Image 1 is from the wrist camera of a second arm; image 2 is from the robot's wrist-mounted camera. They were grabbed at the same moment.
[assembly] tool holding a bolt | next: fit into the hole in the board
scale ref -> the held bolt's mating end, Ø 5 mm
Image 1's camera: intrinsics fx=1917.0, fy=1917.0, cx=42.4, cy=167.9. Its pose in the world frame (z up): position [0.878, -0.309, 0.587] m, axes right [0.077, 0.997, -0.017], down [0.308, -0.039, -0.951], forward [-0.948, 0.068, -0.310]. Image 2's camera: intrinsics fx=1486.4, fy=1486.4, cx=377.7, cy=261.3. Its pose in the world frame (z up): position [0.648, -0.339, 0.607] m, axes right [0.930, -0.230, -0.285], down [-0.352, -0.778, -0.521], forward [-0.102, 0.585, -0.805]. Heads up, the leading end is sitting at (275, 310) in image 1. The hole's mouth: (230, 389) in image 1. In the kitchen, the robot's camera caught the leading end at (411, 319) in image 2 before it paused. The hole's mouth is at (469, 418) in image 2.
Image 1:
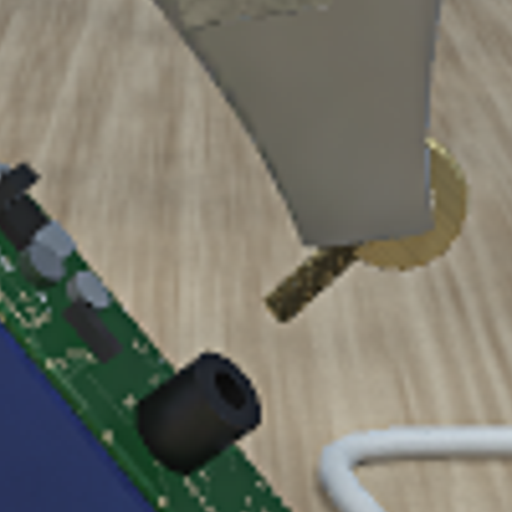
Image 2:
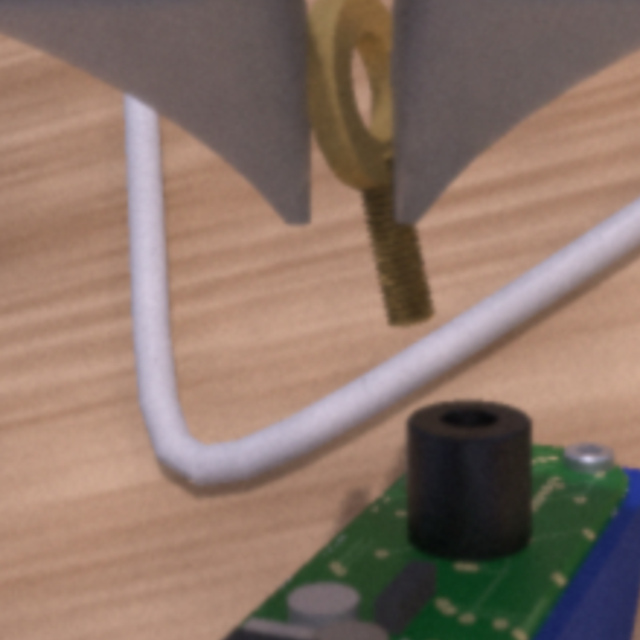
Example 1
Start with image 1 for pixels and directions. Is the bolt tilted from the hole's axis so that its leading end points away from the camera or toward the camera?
Toward
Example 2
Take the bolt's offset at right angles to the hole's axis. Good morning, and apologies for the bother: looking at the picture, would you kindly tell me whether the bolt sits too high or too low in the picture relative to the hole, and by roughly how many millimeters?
Too high, by 5.1 mm
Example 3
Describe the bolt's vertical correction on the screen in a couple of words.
Move it down
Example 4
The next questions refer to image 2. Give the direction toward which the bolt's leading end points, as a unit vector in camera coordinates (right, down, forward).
[0.21, 0.95, 0.22]
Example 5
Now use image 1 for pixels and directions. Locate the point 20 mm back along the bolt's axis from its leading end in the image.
(378, 215)
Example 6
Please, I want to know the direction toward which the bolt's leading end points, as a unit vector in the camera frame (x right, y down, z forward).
[-0.66, 0.67, 0.34]
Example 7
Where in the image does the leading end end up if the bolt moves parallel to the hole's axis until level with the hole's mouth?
(220, 352)
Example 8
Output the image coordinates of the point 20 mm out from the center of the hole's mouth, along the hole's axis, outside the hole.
(334, 313)
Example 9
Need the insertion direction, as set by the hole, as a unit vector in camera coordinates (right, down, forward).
[-0.65, 0.57, 0.50]
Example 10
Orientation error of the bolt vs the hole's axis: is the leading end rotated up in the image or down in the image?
Down
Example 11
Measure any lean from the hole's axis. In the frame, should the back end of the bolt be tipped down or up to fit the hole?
down
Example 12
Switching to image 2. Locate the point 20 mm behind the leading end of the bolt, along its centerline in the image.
(369, 122)
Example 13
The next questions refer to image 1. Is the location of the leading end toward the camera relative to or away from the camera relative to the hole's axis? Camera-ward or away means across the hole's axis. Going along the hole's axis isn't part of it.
Away
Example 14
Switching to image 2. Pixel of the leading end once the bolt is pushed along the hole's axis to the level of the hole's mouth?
(412, 427)
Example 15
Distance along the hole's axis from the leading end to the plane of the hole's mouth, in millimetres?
11.1 mm
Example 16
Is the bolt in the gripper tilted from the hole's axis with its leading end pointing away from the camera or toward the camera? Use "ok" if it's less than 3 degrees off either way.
ok
